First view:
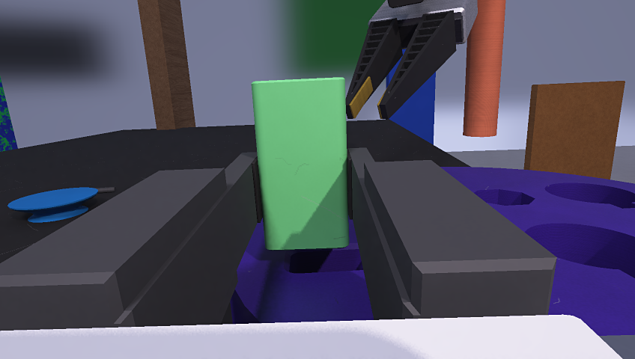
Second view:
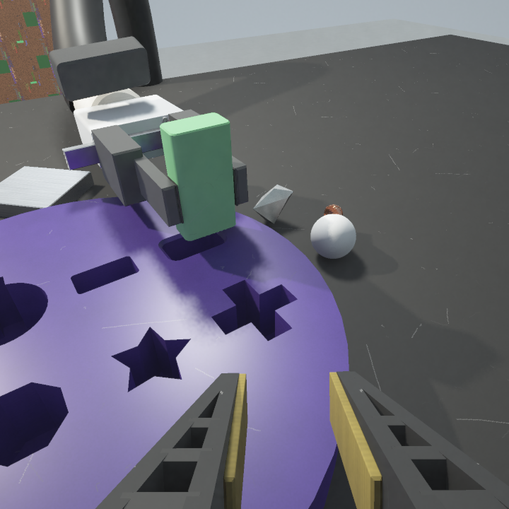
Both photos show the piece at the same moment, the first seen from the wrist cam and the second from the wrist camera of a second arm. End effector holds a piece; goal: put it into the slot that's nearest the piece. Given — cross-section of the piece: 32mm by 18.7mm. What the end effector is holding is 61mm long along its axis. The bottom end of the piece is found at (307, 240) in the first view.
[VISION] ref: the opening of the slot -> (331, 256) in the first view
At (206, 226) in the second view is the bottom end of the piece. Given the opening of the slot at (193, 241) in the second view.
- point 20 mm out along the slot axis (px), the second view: (189, 212)
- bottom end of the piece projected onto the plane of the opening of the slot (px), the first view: (308, 257)
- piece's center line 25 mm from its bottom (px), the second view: (202, 188)
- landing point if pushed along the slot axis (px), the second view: (207, 236)

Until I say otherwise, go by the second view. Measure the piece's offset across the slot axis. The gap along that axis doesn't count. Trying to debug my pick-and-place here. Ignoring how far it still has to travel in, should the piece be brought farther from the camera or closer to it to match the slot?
Closer

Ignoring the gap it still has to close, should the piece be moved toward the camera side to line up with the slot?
Yes

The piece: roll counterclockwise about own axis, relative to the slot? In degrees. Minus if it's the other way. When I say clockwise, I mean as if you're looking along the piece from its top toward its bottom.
-2

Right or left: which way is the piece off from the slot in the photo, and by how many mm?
Right, 8.7 mm

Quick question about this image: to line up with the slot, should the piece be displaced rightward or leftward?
It should be displaced leftward.

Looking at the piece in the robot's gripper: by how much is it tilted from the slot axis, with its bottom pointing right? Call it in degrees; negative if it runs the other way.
0
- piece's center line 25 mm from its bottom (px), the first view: (304, 179)
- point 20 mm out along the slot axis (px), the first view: (329, 209)
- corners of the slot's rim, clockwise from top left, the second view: (159, 242), (210, 224), (226, 240), (173, 260)
